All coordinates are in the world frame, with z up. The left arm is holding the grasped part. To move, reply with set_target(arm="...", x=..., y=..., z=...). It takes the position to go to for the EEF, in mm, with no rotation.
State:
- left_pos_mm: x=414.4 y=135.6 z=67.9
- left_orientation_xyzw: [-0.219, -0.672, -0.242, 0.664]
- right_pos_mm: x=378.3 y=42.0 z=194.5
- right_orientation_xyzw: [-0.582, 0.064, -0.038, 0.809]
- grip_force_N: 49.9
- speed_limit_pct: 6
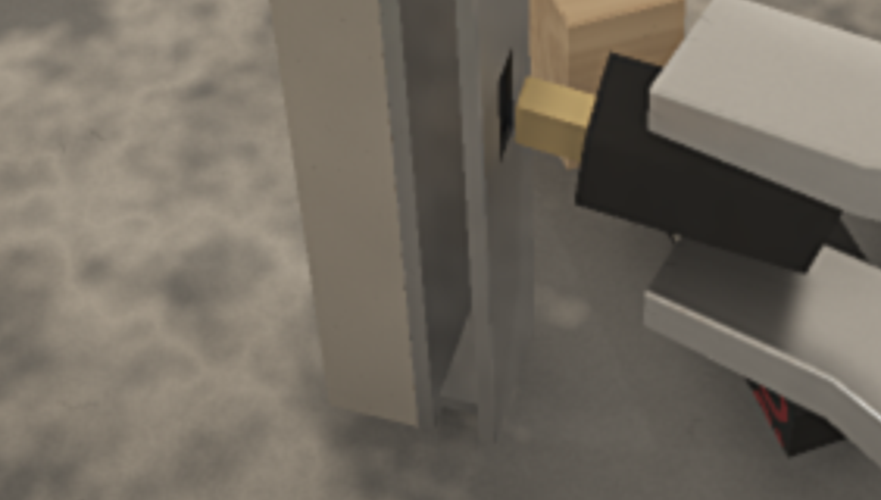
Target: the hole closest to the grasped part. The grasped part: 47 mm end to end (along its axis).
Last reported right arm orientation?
[-0.582, 0.064, -0.038, 0.809]
